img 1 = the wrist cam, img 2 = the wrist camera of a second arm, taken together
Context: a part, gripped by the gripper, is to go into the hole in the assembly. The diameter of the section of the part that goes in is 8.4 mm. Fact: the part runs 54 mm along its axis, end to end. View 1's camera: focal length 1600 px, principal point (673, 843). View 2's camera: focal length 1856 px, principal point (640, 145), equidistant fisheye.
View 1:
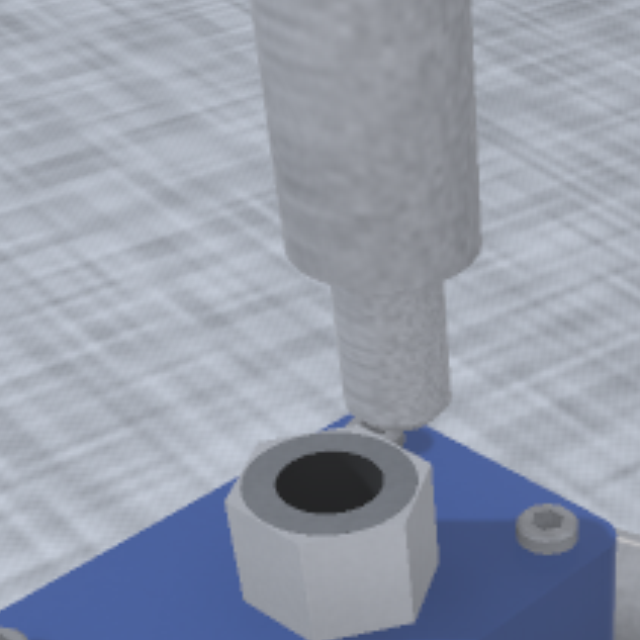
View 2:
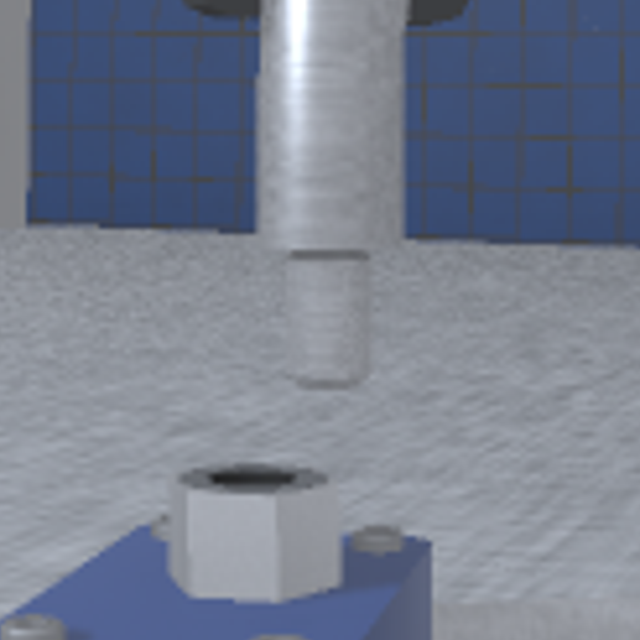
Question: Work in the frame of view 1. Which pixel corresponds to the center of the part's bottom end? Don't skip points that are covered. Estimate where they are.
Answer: (399, 410)
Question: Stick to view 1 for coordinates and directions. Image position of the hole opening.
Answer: (329, 482)
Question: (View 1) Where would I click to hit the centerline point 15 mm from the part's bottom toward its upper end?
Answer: (382, 229)
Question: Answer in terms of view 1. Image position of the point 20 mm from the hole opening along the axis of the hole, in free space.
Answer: (300, 260)
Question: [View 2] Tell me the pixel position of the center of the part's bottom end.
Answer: (329, 386)
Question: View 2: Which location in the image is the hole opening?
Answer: (252, 478)
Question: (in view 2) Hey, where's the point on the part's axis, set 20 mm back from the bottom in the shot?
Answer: (329, 183)
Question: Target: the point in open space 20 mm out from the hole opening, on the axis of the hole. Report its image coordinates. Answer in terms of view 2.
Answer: (251, 277)
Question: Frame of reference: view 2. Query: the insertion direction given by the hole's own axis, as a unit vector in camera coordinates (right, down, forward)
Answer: [-0.02, 1.00, 0.02]
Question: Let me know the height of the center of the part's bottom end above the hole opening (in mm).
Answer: 9.3
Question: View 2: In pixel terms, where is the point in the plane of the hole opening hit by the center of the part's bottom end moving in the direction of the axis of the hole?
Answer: (329, 478)
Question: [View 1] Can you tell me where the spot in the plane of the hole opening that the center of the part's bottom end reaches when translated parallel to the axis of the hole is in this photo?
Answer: (407, 508)
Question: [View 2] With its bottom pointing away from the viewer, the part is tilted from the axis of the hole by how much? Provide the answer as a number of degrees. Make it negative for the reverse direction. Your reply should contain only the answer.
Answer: 0
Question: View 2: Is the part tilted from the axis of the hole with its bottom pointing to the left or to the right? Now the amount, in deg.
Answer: 0°
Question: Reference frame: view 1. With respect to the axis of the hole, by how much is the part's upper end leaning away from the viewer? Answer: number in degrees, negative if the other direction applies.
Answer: 0
